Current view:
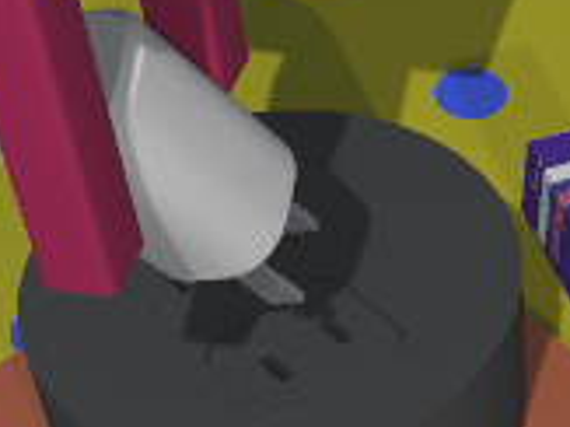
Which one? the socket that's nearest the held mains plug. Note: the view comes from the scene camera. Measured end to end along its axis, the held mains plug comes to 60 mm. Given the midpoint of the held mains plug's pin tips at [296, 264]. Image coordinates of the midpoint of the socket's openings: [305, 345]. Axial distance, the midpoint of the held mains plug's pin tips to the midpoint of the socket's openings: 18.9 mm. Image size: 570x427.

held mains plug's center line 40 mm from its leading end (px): [147, 149]
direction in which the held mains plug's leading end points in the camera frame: [0.51, 0.37, 0.78]
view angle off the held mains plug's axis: 42.8°
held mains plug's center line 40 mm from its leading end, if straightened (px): [265, 67]
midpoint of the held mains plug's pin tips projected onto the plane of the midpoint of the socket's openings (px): [308, 343]
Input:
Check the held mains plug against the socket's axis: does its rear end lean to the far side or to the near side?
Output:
near side
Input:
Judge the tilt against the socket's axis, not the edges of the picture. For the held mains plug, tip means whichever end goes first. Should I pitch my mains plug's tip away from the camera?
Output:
No.
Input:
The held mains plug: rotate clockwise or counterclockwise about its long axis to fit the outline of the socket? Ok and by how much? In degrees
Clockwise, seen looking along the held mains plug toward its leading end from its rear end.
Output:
clockwise, 34.2°
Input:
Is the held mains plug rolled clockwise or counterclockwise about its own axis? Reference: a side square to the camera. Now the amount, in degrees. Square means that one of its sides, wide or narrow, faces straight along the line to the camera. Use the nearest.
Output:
counterclockwise, 33.6°
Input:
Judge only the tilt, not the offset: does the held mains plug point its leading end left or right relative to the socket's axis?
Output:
right
